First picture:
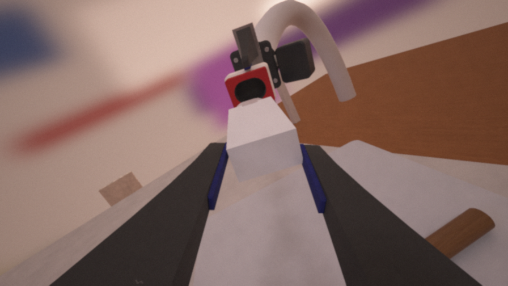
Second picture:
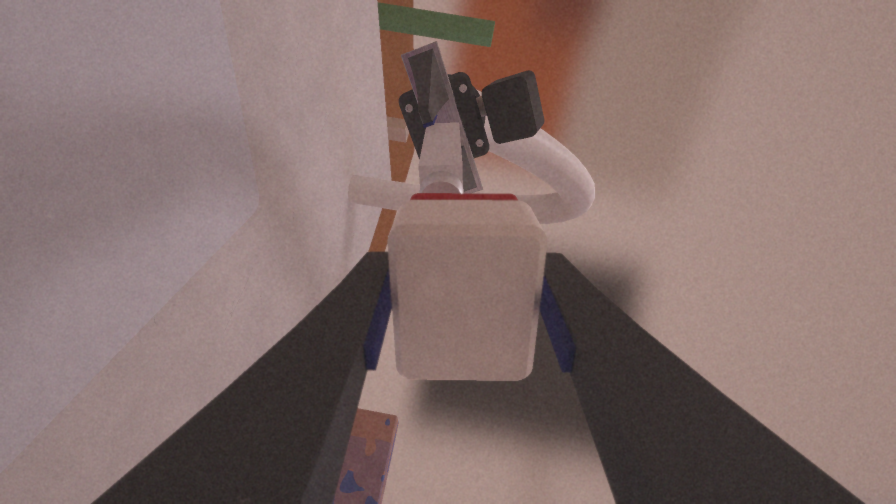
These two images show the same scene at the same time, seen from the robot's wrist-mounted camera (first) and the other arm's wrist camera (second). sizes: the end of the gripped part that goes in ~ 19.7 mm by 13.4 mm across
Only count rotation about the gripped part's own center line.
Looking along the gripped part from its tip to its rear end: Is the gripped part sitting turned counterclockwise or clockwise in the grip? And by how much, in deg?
17° clockwise
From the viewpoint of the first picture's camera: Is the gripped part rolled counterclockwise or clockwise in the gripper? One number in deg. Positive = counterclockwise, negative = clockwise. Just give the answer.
17
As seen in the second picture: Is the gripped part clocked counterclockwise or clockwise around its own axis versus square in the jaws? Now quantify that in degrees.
17° clockwise
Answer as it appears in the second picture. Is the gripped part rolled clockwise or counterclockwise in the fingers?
Clockwise
